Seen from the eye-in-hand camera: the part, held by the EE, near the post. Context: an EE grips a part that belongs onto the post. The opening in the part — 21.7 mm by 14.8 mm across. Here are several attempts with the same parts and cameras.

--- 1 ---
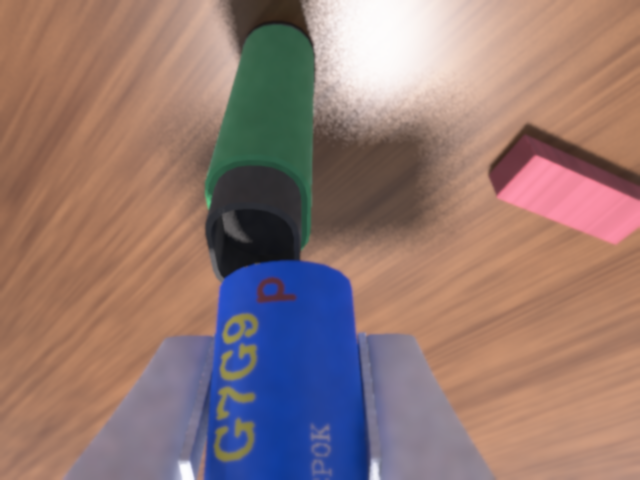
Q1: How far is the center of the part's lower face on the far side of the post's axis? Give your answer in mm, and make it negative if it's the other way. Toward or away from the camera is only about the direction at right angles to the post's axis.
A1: +1
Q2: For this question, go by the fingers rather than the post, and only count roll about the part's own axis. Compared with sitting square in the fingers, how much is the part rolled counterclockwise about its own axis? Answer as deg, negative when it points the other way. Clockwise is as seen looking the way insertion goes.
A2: +2
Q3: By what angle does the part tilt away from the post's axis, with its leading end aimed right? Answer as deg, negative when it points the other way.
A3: -4
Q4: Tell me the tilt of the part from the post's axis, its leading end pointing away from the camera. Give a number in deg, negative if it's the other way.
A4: -11

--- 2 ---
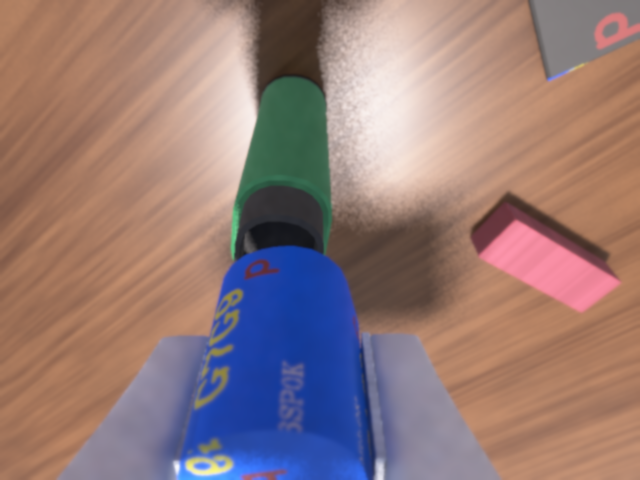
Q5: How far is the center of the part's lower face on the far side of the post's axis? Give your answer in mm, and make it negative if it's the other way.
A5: +1
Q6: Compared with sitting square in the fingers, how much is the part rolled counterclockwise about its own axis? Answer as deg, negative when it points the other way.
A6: +13
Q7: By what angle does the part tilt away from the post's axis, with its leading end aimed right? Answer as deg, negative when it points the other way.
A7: 0
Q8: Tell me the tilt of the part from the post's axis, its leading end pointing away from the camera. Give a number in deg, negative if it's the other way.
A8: 0

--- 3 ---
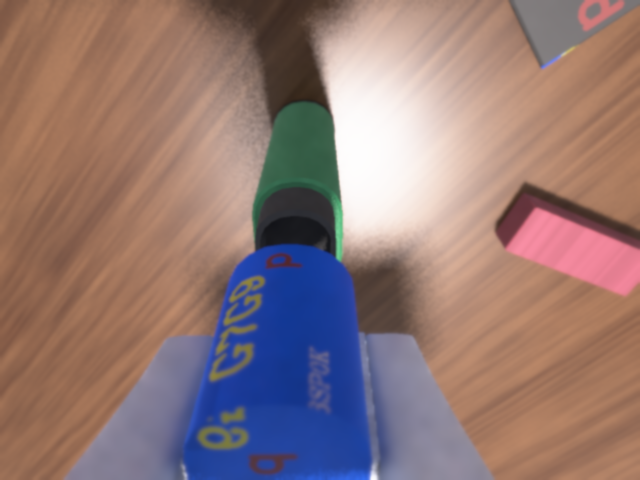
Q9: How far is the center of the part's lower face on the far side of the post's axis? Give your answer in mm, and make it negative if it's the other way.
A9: 0
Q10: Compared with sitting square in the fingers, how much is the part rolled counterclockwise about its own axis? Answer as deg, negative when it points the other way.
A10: 0
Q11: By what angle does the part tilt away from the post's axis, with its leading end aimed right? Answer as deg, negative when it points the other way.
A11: 0
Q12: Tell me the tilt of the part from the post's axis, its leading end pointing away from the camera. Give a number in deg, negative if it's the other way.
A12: 0
